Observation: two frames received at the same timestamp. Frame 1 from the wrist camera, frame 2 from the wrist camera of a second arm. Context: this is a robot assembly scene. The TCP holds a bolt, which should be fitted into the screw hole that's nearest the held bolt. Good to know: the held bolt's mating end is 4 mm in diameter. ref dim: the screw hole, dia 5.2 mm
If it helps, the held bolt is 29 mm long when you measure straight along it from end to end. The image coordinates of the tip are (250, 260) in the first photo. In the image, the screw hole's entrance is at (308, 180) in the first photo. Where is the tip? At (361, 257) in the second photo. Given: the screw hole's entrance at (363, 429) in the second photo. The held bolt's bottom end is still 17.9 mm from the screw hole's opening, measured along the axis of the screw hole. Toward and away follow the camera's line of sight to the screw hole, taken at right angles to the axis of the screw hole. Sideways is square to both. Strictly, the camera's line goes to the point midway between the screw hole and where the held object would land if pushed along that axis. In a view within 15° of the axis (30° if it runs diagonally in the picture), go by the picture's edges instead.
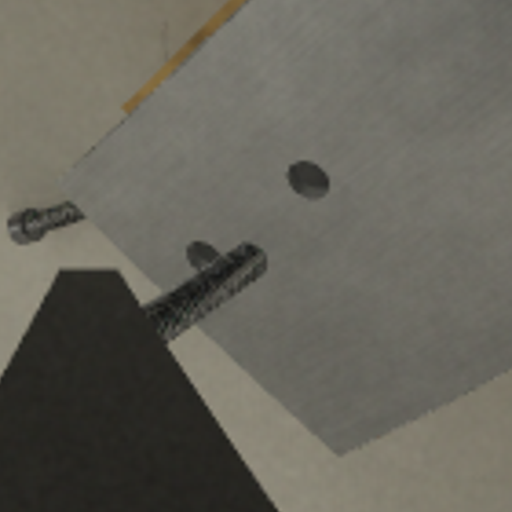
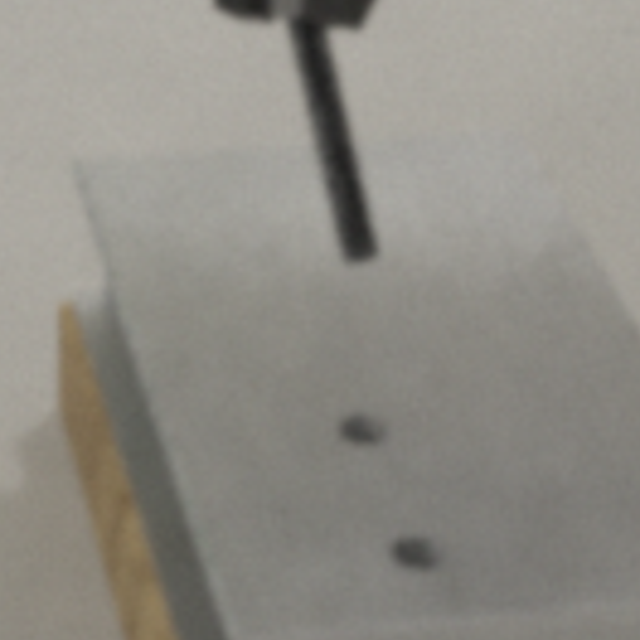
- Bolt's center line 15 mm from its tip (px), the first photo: (175, 310)
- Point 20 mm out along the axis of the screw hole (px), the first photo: (225, 288)
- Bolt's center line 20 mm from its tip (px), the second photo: (315, 63)
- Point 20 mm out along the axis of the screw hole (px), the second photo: (374, 255)
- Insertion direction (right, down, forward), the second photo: [-0.01, 0.85, 0.52]
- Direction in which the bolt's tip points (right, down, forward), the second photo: [0.24, 0.91, 0.33]
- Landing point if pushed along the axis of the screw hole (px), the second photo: (351, 412)
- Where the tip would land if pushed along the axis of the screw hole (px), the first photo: (323, 164)

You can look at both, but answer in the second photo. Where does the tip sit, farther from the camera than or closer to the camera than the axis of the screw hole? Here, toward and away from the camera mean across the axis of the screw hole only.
Farther

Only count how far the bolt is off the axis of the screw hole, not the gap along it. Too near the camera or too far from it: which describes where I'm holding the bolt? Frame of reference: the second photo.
Too far from it.

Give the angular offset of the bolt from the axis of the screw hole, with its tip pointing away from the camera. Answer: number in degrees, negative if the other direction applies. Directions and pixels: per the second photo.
-10

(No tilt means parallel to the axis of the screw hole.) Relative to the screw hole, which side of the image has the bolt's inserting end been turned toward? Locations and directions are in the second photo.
Right

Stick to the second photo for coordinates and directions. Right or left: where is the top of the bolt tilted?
left
